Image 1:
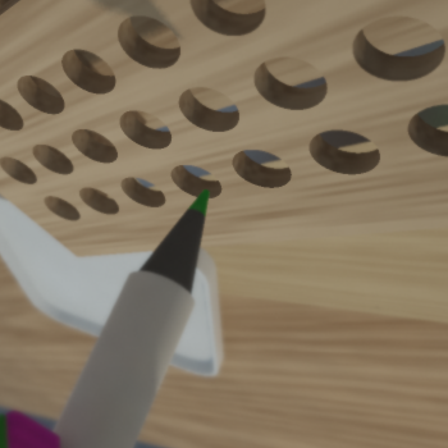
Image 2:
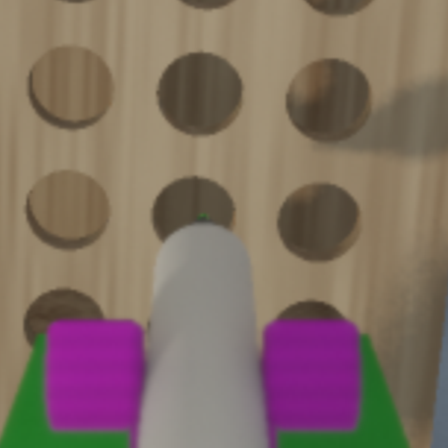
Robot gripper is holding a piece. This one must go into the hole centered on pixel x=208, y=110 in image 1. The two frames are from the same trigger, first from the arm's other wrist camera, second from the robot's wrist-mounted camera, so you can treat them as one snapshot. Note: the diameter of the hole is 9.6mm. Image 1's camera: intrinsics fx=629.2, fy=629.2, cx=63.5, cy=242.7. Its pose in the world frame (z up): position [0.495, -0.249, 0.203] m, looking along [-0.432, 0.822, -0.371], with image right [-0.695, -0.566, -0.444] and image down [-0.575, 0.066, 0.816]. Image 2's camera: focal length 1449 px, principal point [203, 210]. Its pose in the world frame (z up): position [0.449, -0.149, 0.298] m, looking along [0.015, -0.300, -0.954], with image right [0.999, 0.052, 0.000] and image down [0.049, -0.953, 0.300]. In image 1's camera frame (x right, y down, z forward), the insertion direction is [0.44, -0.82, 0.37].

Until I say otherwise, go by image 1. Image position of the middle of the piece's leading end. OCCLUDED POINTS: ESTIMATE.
[206, 191]
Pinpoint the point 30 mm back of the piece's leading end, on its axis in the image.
[109, 403]
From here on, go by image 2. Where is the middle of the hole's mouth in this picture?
[200, 94]
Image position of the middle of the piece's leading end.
[203, 217]
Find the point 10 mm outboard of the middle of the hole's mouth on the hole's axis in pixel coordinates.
[200, 115]
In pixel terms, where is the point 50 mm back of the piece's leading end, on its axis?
[203, 442]
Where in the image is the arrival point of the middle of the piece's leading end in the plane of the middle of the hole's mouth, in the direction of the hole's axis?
[203, 170]
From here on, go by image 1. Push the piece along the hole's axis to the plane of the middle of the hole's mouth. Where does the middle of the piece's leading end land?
[252, 91]
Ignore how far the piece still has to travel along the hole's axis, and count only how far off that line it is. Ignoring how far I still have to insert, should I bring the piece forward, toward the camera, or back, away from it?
I should bring it back.
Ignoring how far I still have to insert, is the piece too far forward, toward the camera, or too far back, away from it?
It's too far forward.
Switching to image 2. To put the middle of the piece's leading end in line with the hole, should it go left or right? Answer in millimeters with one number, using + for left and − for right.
0.3
